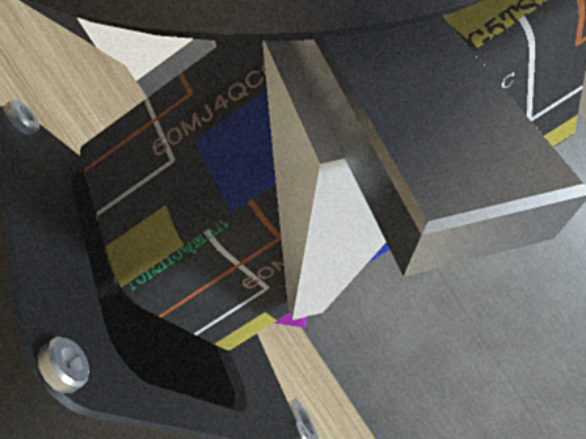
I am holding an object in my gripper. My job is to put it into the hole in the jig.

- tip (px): x=156, y=252
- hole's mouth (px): x=165, y=293
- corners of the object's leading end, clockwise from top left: x=76, y=143, x=179, y=226, x=230, y=352, x=117, y=297
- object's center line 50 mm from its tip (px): x=346, y=123
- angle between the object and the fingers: 67°
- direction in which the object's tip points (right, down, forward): [-0.83, 0.55, 0.14]
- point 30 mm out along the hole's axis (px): x=282, y=216
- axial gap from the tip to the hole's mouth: 0.0016 m
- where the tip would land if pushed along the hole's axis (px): x=150, y=256
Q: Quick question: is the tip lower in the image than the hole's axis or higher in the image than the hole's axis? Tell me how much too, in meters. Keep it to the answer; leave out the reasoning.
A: higher, 0.0085 m
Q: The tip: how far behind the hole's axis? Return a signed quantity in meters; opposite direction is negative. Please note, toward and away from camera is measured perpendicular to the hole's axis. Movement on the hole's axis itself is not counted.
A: 0.0053
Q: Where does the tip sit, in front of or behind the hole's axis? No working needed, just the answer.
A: behind
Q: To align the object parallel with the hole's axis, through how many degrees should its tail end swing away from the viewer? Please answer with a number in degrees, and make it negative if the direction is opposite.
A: 0
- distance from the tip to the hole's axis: 0.0100 m
